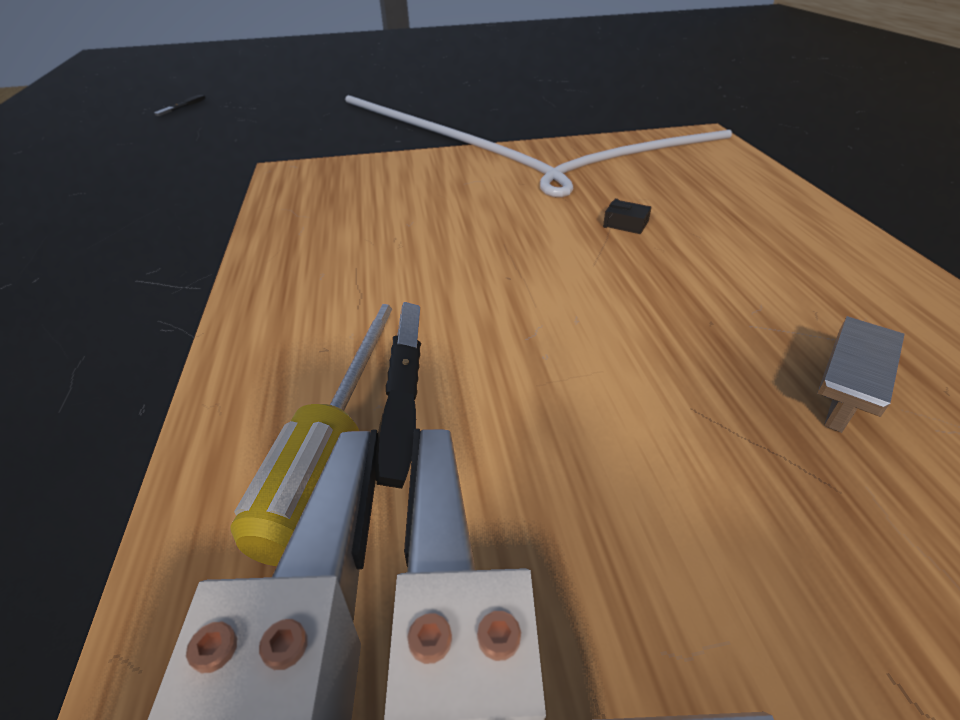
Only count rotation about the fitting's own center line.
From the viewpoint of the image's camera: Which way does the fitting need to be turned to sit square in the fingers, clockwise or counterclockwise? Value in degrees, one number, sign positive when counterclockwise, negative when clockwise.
19

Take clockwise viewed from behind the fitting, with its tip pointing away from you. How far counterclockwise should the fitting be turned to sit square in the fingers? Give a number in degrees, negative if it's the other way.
19

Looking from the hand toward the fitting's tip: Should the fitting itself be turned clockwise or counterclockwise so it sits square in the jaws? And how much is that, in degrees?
Counterclockwise, 19 degrees

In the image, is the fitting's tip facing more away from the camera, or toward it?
Away

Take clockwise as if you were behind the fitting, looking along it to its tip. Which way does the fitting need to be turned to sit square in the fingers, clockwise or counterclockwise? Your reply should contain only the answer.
Counterclockwise
